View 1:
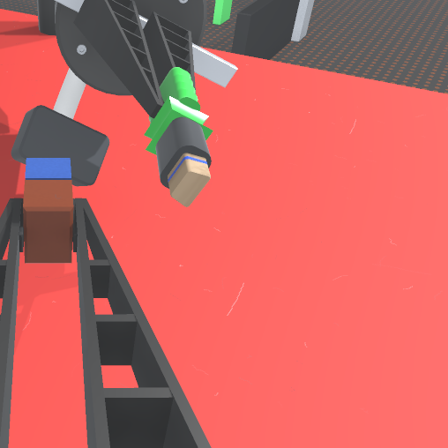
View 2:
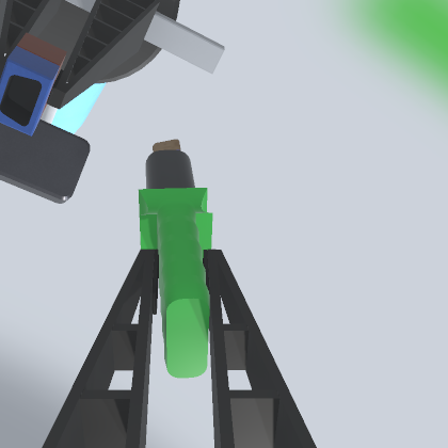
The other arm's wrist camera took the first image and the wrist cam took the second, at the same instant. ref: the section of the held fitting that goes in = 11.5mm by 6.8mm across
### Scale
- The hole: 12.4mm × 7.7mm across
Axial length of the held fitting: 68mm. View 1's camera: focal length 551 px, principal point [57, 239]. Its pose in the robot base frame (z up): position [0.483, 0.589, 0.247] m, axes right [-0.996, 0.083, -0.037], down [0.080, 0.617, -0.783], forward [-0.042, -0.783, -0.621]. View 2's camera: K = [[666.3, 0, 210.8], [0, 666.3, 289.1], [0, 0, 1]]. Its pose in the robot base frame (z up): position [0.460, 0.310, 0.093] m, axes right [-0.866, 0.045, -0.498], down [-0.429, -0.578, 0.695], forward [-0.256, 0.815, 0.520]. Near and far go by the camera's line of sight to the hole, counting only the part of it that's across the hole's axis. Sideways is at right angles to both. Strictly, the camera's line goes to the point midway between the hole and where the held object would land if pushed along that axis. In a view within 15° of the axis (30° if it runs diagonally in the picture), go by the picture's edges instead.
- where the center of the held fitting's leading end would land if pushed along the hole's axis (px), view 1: [190, 190]
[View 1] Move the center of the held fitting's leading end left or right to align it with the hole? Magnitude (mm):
36.4 mm left
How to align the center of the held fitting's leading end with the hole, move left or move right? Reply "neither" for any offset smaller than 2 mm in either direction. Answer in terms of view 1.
left
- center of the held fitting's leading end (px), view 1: [189, 188]
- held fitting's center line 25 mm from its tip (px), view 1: [179, 145]
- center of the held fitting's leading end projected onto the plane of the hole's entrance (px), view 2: [166, 157]
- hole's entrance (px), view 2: [19, 99]
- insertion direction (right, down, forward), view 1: [0.01, 0.59, -0.81]
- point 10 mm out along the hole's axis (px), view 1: [48, 165]
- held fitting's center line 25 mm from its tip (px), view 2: [172, 210]
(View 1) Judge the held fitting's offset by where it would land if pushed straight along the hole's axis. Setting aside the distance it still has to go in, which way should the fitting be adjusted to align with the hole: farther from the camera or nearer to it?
Nearer
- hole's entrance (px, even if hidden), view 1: [48, 184]
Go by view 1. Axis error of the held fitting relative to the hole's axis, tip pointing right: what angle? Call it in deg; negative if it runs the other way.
-5
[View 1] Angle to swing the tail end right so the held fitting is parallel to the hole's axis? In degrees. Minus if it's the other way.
-5
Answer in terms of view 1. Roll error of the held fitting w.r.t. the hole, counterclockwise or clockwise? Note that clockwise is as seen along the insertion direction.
counterclockwise
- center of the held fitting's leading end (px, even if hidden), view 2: [166, 159]
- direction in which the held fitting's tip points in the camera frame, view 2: [-0.11, -0.62, 0.78]
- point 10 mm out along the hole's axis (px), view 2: [11, 114]
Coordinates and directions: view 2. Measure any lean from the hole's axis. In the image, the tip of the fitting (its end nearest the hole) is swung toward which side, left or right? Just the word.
left
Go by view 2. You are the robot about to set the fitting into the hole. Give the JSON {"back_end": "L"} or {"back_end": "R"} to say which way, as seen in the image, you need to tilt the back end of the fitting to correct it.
{"back_end": "L"}
